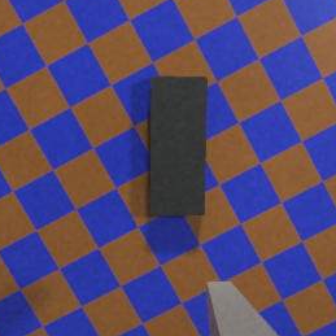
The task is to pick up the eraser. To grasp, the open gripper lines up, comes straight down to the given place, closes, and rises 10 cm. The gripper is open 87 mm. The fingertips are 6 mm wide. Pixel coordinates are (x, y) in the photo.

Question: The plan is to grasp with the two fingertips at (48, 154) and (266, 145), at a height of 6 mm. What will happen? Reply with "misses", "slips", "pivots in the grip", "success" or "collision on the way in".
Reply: success
